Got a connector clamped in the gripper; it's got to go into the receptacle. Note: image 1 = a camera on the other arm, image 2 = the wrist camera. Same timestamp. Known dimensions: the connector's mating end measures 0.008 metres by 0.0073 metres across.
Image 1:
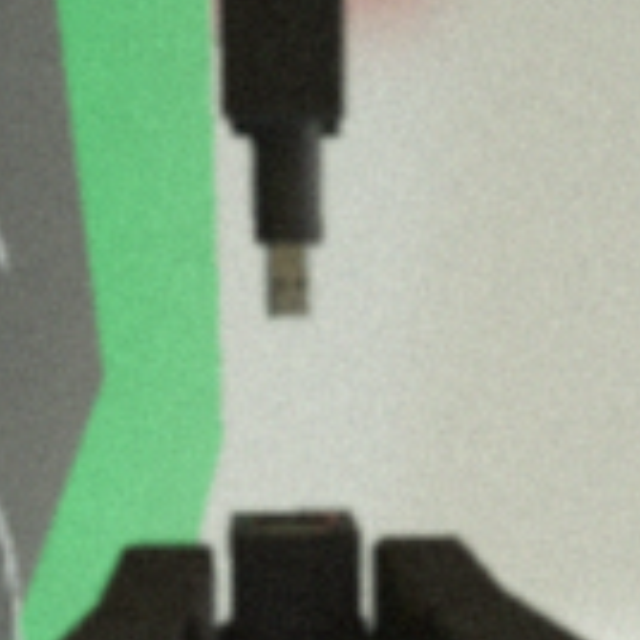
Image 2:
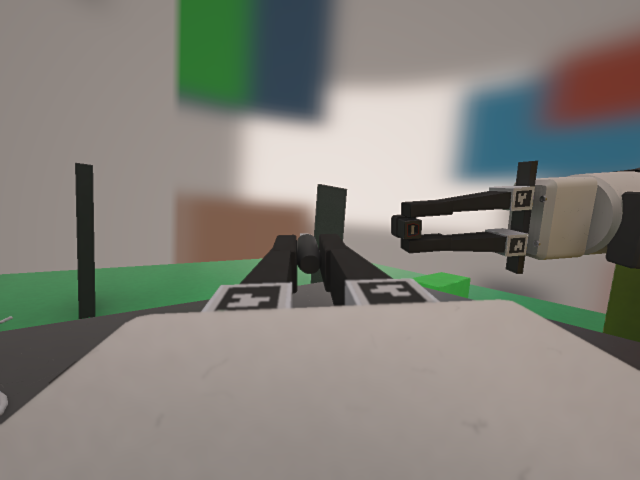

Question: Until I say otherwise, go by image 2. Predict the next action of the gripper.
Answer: Shift the connector 80.7 mm right and 1.7 mm up in the image. Then guide it straight in.
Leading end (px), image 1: [290, 318]
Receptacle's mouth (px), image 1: [292, 520]
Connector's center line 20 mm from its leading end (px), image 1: [287, 195]
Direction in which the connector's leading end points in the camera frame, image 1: [0.02, 0.97, 0.24]
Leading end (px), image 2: [306, 239]
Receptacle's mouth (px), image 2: [413, 229]
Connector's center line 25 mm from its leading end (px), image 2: [307, 248]
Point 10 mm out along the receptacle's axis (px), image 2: [419, 232]
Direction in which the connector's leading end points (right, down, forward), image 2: [-0.07, -0.23, 0.97]
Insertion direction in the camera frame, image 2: [-0.07, -0.23, 0.97]
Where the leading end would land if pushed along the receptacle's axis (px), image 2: [305, 233]
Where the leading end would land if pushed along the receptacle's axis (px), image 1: [293, 432]
